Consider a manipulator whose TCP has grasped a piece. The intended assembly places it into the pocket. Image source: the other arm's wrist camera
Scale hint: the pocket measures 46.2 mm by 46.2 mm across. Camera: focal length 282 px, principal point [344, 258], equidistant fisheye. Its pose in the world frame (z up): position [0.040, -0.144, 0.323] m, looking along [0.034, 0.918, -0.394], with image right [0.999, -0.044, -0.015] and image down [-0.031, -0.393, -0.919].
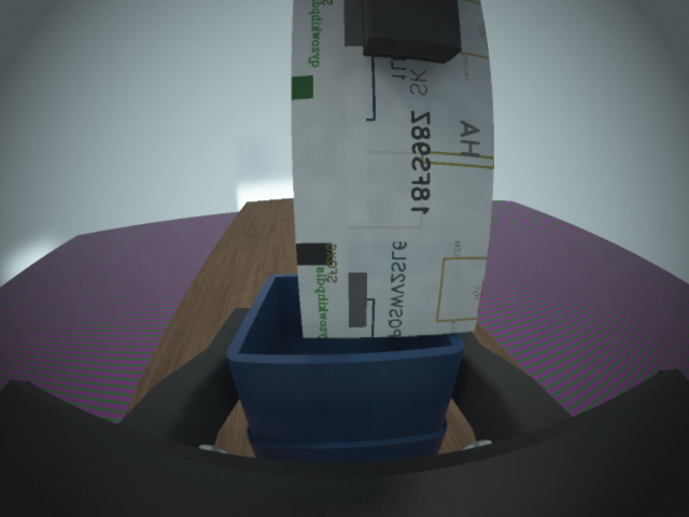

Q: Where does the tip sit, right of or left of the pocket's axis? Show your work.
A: Tip at [382, 301], pocket at [342, 304]
Gap along the axis ≈ 0.5 mm
Pushed straight in, it lands at [382, 303]
Its miss has a component of 39.8 px right
Scale that way ≈ 3.61 px/mm
Offset = 39.8 / 3.61 = 11.0 mm
So: right
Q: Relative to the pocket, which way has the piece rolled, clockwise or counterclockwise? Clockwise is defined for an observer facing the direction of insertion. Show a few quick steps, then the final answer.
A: Across its tip, its midline runs from [316, 302] to [445, 299]
Matched to the pocket, that would run from [316, 303] to [444, 297]
So it's rolled about 3° clockwise
So: clockwise
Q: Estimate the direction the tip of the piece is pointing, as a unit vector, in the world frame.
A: [0.00, -0.10, -0.99]
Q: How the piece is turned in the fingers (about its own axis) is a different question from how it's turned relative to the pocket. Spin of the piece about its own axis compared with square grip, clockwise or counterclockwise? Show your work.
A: Across its tip, its midline runs from [316, 302] to [445, 299]
Square in the fingers, that would run from [316, 303] to [444, 297]
So it's rolled about 3° clockwise
So: clockwise
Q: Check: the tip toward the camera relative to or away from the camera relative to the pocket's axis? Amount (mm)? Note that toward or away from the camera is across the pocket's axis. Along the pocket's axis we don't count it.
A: away, 1.0 mm
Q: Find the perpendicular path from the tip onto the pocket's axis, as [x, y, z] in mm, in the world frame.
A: [-11.1, 0.2, 0.0]
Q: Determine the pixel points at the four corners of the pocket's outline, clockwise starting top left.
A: [275, 276], [404, 272], [453, 345], [237, 353]
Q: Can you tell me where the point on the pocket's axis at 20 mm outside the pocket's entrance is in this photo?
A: [341, 233]
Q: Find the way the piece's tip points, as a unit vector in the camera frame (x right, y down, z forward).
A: [0.02, 0.96, 0.30]
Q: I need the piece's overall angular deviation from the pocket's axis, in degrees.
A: 0°
